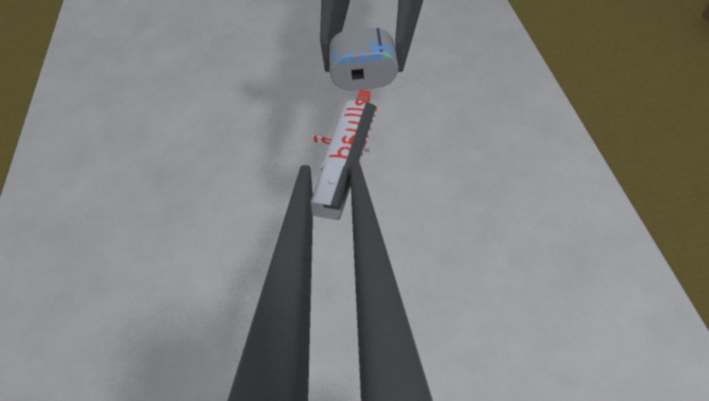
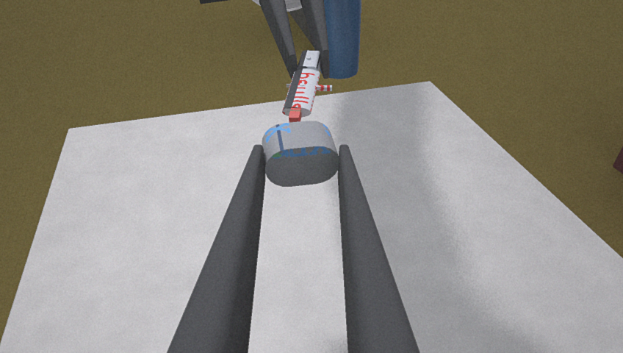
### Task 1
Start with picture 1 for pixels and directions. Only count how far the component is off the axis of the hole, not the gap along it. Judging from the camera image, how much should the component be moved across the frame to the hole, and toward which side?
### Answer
2 mm toward the left

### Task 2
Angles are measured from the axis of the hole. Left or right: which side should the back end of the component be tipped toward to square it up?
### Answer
Right

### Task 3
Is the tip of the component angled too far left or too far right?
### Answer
Too far right

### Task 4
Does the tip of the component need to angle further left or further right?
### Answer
Further left
